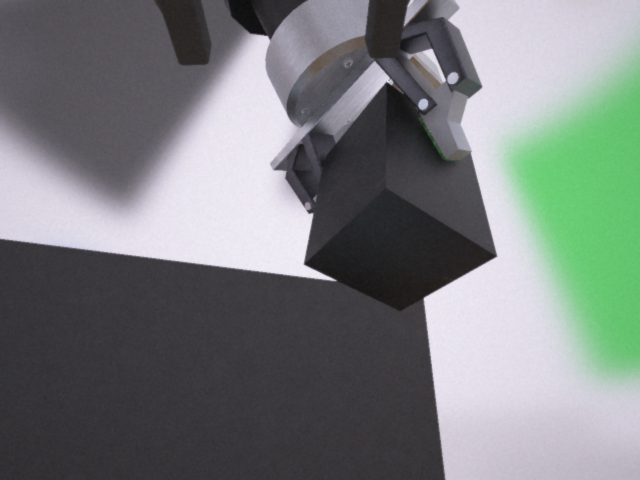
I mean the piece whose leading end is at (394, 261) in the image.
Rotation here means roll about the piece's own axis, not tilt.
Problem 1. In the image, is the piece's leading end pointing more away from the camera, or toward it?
toward
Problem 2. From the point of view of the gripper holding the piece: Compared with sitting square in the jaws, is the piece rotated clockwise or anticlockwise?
clockwise
